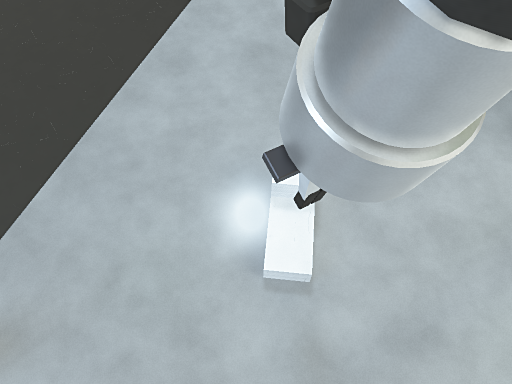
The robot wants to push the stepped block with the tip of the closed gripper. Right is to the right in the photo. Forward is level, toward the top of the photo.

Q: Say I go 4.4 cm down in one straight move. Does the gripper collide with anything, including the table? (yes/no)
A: no
